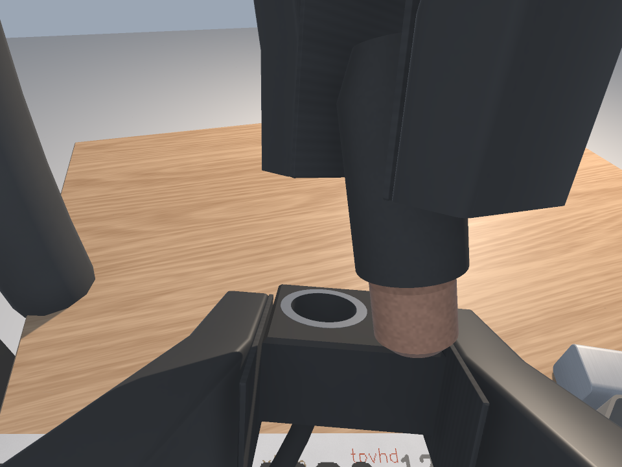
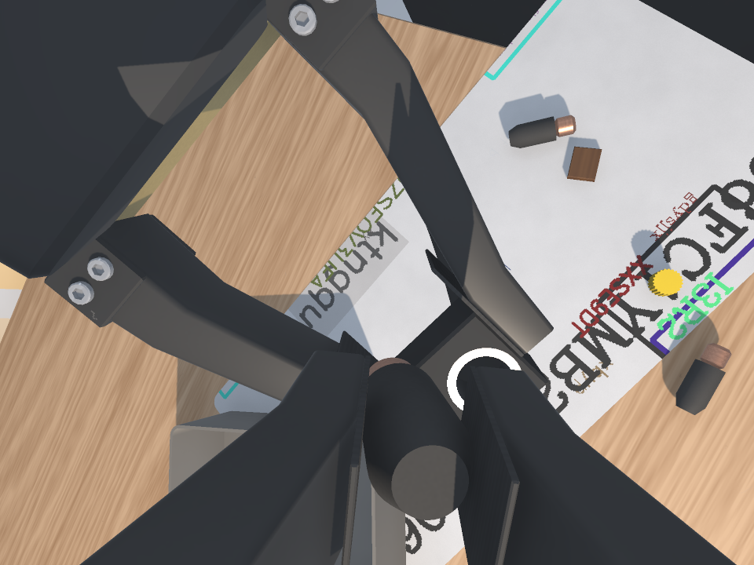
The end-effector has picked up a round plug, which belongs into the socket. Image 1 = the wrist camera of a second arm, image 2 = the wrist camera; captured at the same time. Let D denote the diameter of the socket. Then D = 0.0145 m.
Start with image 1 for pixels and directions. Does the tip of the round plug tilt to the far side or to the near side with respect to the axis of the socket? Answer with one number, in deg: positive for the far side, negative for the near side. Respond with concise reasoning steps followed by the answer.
If it were straight, the round plug would be seen about 62° from end-on
It's seen about 58° from end-on
Its back end leans 62 - 58 = 4° to the near side, so its tip points to the far side
Final answer: 4

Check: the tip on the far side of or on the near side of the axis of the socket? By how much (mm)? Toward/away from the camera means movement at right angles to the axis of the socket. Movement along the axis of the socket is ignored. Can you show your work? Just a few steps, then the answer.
Image 1: tip at [415, 341], socket at [323, 306]
Image 2: tip at [390, 382], socket at [485, 382]
Let g be the gap along the axis, d the offset away from image 1's camera, and s the offset to the right in image 1
s ≈ 18.1 mm
In image 1 it looks -4.3 mm out along the axis: 0.9 g + 0.42 d - 0.05 s = -4.3
In image 2 it looks -7.6 mm out along the axis: 0.48 g + 0.85 d + 0.21 s = -7.6
Solving: g = 3.4 mm, d = -15.3 mm
Final answer: 15.3 mm to the near side

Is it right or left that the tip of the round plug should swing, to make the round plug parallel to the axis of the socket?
left
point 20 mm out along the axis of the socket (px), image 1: [331, 217]
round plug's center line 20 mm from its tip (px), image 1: [407, 229]
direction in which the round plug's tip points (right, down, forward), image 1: [0.14, 0.95, 0.27]
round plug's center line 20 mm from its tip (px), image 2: [402, 413]
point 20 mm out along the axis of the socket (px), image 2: [502, 426]
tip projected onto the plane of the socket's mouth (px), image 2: [390, 376]
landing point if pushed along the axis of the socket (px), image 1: [413, 359]

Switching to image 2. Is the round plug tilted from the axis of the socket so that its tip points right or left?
left

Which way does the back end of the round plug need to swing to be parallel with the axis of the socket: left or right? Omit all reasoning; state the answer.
left
